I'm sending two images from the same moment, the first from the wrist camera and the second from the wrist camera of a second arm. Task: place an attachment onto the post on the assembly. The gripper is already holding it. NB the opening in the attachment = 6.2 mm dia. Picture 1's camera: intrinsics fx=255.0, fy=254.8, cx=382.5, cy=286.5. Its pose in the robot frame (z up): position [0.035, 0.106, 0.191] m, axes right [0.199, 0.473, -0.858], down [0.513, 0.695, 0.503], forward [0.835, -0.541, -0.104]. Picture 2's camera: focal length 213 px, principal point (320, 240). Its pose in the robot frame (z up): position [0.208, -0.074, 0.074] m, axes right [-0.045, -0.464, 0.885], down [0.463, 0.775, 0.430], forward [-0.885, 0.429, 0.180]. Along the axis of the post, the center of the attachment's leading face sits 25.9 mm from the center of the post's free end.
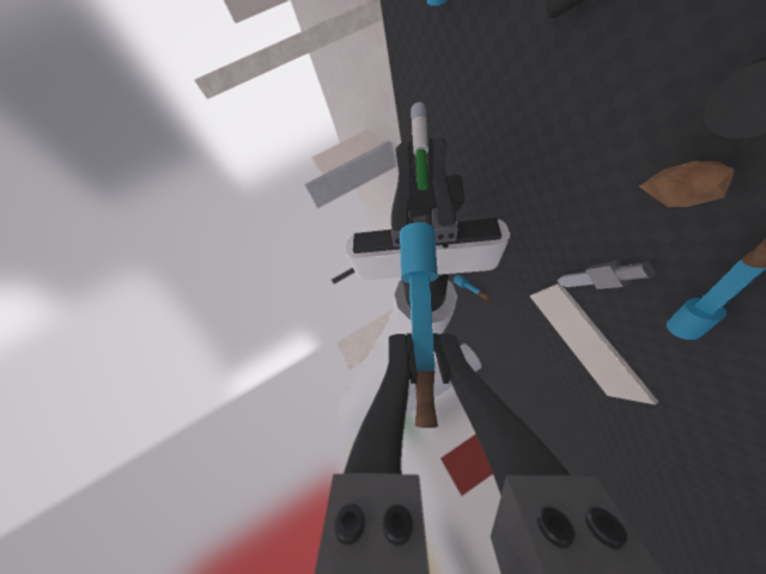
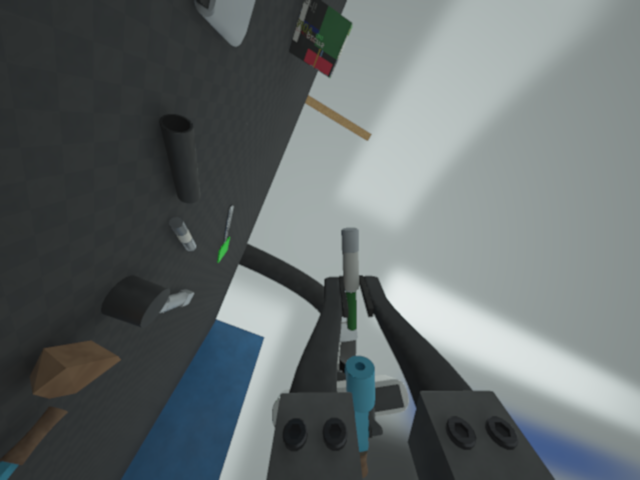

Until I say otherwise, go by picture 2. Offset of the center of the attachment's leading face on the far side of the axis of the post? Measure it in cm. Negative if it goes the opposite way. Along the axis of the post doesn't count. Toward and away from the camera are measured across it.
0.10
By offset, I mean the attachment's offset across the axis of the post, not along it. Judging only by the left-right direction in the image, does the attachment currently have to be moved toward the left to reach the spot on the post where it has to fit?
Yes
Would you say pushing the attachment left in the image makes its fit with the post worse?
No
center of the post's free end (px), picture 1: (423, 187)
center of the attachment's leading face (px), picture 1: (417, 231)
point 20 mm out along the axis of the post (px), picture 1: (425, 220)
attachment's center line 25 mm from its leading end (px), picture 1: (419, 279)
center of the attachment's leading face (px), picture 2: (360, 366)
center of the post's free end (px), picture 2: (351, 328)
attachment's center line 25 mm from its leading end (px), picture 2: (360, 399)
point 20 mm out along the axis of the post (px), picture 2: (352, 358)
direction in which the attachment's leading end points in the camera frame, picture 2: [-0.06, -0.97, -0.25]
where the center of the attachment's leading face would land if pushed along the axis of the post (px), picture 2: (359, 328)
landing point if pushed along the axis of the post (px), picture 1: (414, 188)
